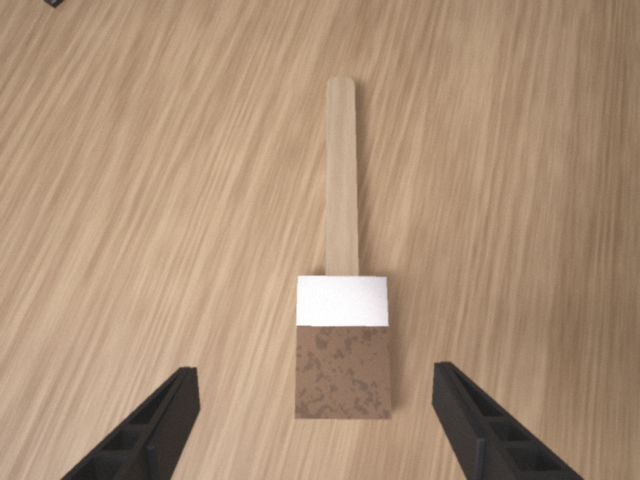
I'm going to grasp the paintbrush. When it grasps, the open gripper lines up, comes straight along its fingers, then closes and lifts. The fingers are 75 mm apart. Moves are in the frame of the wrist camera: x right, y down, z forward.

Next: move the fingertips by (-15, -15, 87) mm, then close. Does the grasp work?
No.

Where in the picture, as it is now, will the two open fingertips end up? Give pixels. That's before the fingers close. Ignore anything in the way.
(221, 300) and (359, 297)

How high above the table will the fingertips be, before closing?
9 mm

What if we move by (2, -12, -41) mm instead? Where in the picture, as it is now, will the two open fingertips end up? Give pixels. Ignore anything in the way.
(149, 405) and (494, 397)

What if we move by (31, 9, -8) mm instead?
(293, 429) and (541, 423)
